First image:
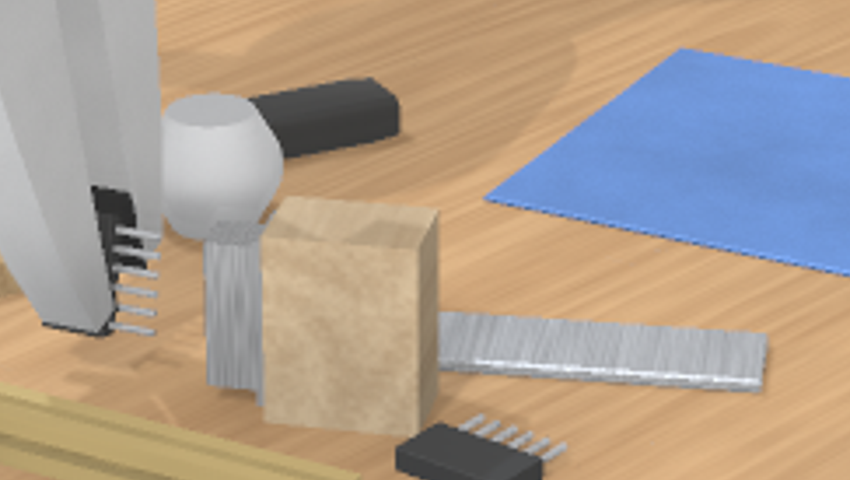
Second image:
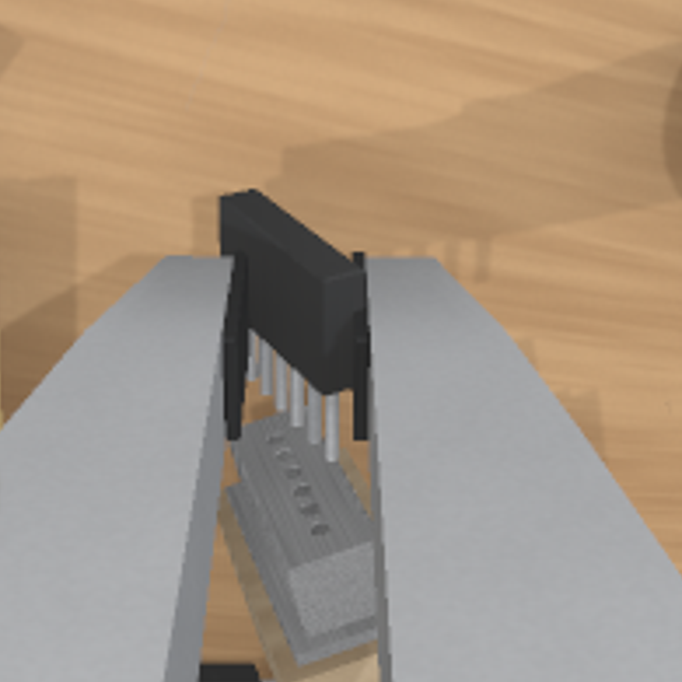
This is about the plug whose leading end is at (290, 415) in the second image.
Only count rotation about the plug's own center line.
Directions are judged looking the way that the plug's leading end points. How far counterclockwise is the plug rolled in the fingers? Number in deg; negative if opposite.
+30

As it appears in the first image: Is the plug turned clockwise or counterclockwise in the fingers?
clockwise

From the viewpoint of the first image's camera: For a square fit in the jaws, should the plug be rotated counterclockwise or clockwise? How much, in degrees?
counterclockwise, 30°

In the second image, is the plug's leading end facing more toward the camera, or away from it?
away
